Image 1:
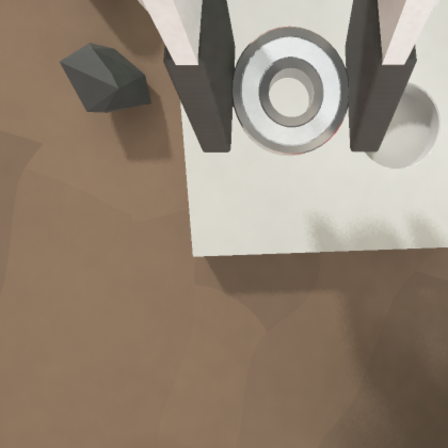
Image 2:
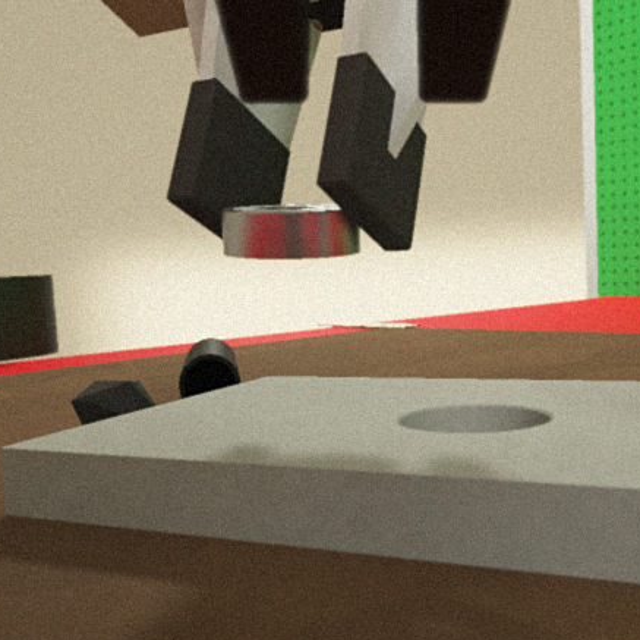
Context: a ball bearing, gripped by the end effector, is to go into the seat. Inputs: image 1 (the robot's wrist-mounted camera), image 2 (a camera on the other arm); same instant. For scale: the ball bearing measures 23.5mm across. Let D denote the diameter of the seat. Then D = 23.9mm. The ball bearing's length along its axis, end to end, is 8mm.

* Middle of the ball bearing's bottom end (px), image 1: (288, 99)
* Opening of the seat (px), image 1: (398, 126)
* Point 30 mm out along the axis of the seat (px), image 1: (440, 97)
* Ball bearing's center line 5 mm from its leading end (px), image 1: (290, 95)
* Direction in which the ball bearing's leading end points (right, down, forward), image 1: [-0.09, -0.23, 0.97]
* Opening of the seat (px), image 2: (474, 417)
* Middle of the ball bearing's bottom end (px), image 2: (292, 252)
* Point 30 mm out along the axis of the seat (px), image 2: (467, 225)
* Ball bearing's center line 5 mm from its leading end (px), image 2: (291, 222)
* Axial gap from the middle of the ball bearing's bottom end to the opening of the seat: 27 mm
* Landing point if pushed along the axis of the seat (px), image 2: (301, 410)
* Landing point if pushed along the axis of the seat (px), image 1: (289, 125)
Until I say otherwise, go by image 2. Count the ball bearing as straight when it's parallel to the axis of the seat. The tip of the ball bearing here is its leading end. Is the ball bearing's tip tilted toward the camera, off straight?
No.
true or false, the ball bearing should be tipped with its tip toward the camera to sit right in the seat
true
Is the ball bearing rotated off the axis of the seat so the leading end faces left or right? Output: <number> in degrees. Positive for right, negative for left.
-2
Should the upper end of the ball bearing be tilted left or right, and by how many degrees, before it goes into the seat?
Left, 2 degrees
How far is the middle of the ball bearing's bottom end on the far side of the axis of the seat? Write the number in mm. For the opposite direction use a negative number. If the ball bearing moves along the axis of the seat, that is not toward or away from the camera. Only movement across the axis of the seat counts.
+14
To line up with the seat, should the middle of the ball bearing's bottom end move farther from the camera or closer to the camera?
Closer
